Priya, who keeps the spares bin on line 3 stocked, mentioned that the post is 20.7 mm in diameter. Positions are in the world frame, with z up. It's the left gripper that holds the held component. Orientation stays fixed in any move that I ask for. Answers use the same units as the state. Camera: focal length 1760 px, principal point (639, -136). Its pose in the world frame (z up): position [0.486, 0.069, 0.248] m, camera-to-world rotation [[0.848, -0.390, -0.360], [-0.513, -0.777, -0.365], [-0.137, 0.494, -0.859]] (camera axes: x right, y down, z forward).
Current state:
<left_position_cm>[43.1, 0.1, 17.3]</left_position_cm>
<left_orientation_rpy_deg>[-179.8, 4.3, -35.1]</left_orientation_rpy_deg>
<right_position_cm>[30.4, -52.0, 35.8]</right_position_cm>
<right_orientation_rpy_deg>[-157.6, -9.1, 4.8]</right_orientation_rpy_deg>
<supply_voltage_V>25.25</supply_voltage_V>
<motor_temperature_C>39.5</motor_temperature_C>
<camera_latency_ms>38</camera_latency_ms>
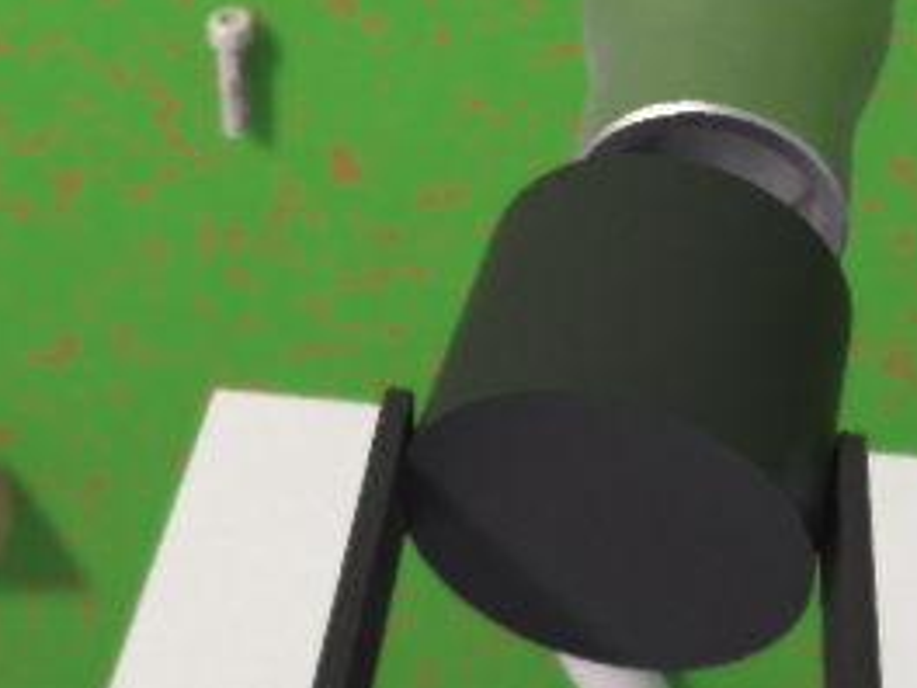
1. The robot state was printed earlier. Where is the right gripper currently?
[30.4, -52.0, 35.8]

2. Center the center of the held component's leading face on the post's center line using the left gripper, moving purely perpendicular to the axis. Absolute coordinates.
[43.2, 0.0, 17.3]

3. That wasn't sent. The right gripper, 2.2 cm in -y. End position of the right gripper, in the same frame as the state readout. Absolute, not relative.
[30.4, -54.2, 35.8]
